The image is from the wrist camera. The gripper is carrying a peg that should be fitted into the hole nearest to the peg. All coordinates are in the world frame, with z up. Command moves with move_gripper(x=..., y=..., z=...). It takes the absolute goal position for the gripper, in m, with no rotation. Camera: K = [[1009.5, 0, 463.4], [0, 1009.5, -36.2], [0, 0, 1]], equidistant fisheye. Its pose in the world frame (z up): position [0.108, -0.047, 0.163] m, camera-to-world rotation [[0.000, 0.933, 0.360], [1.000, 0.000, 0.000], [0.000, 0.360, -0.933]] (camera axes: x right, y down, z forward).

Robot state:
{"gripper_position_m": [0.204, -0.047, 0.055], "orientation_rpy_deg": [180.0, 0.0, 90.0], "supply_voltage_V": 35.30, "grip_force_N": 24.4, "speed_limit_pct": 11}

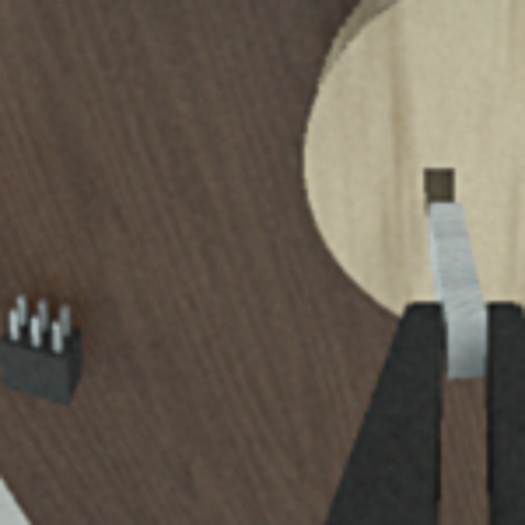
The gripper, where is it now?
[0.204, -0.047, 0.055]
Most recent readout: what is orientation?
[180.0, 0.0, 90.0]
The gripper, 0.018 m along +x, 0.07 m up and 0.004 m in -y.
move_gripper(x=0.222, y=-0.051, z=0.125)
